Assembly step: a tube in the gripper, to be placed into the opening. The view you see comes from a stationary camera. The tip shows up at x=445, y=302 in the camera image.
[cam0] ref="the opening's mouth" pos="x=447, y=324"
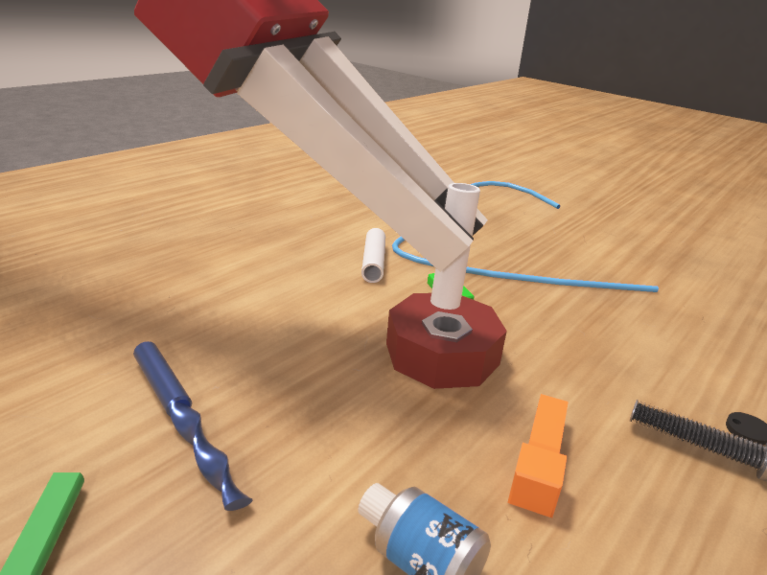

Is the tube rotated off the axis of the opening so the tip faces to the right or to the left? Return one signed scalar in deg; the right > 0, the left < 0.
-1
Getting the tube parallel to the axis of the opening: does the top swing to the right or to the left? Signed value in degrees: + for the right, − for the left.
-1
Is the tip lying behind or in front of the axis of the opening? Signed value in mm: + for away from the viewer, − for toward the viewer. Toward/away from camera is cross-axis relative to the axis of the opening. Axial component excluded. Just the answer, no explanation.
-11.4
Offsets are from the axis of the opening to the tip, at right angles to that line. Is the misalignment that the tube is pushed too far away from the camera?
No
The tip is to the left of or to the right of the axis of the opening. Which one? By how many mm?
2.6 mm left
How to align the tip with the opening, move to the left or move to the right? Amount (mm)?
2.6 mm right
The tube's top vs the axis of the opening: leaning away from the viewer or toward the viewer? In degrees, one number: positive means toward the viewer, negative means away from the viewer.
-5
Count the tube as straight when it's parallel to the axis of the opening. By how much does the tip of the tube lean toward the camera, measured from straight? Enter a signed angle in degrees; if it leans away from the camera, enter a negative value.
5°
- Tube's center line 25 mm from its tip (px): x=452, y=256
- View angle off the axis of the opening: 58°
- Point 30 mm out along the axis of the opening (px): x=454, y=274
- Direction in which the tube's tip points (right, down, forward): [-0.11, 0.90, 0.41]
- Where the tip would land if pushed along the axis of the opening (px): x=440, y=335
